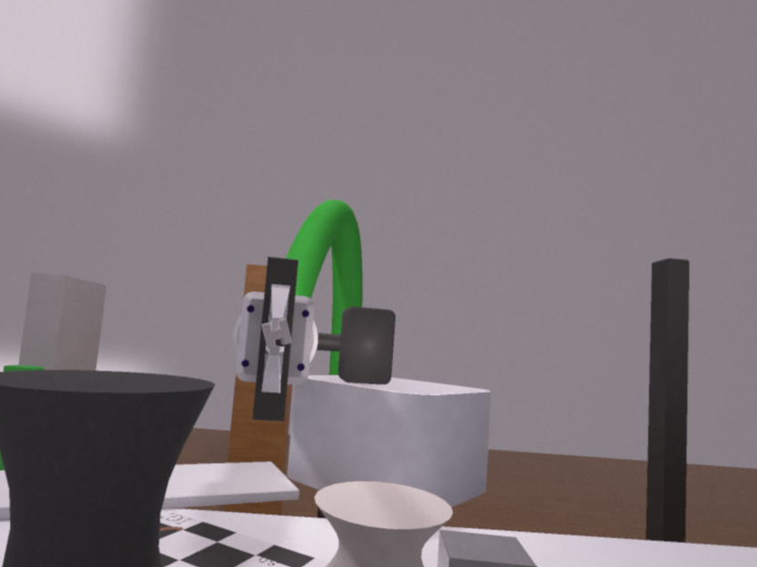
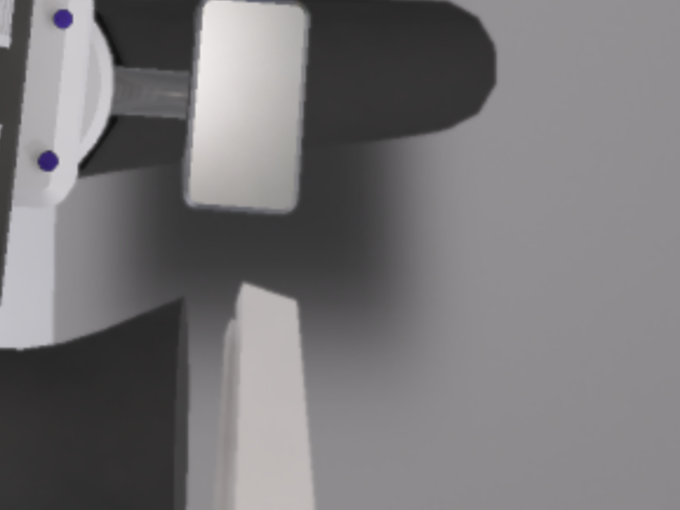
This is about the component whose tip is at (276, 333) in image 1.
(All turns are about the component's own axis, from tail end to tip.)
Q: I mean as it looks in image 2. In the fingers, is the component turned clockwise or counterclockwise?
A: Clockwise

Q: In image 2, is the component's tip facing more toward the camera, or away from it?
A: Away

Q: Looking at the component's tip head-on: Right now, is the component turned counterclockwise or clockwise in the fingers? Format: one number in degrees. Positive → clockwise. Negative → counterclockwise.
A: -19
